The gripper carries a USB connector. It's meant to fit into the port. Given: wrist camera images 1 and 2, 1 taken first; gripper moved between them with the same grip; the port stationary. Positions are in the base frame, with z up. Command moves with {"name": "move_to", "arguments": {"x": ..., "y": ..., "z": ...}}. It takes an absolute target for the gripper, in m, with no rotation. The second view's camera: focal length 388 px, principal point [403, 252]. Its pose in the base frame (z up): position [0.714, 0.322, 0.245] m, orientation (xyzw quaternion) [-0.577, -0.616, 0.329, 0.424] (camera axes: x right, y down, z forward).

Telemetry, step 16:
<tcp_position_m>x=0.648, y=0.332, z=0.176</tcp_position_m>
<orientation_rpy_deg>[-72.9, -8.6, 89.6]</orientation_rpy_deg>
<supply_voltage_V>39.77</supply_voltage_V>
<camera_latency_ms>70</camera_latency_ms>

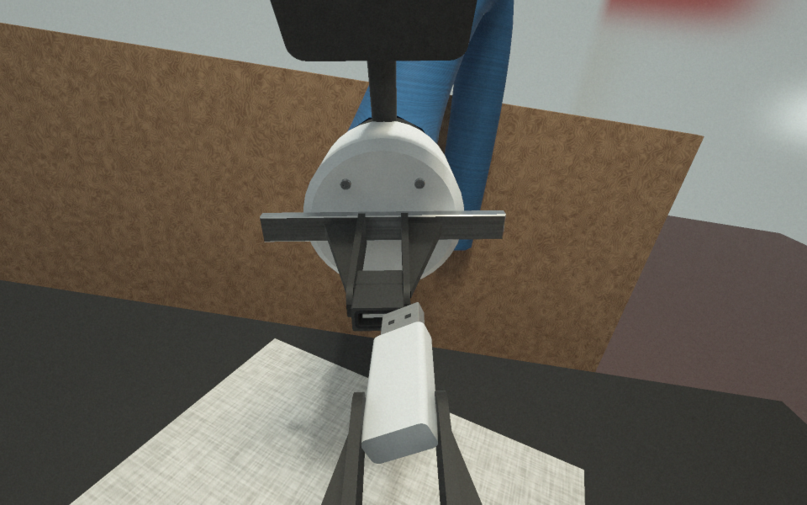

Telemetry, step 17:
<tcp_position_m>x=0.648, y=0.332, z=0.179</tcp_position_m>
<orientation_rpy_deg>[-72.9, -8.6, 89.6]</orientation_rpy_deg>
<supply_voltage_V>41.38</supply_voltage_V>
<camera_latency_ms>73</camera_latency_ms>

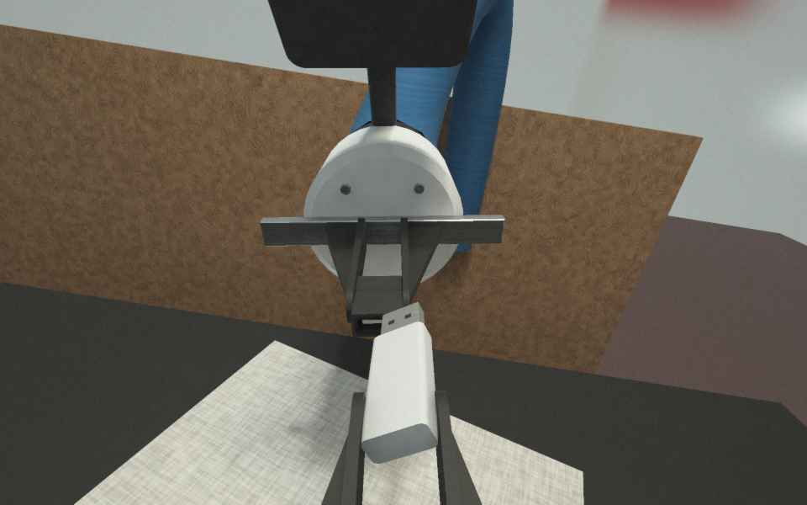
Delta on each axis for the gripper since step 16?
x=0.000, y=0.000, z=0.003
